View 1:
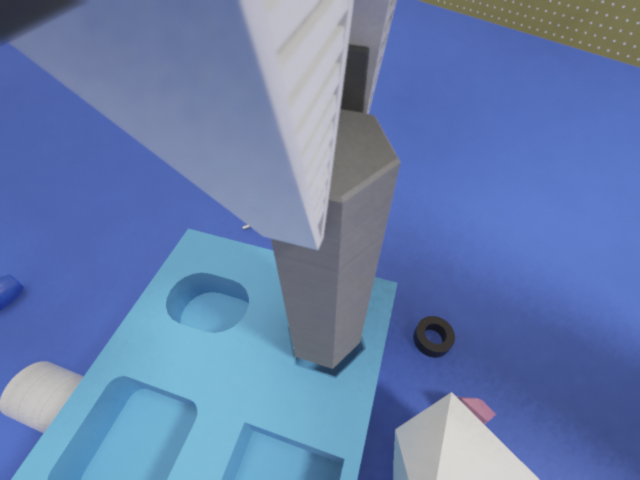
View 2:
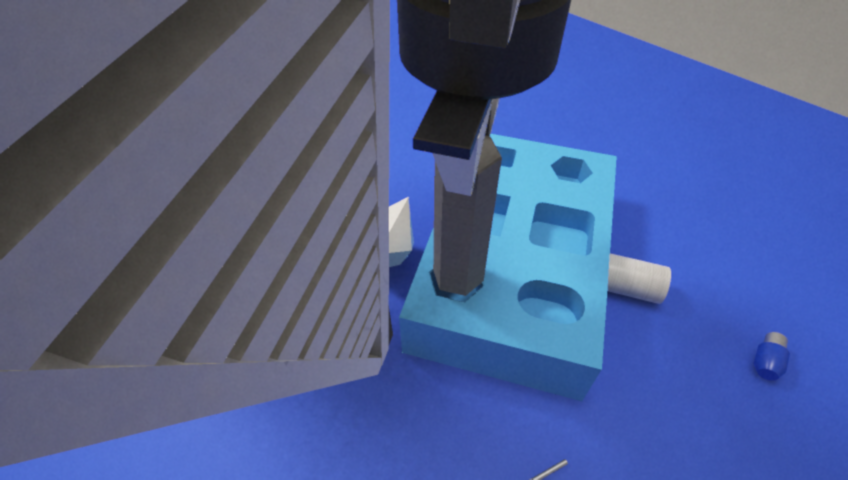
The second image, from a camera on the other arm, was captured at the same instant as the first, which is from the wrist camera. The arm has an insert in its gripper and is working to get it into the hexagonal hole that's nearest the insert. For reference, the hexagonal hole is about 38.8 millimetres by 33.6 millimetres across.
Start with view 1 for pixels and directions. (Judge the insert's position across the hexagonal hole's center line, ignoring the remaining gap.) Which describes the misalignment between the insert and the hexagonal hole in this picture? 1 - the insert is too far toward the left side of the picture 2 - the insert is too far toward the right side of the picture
1
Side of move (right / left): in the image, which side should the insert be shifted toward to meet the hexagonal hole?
Right
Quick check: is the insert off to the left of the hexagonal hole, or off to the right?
It's off to the left.
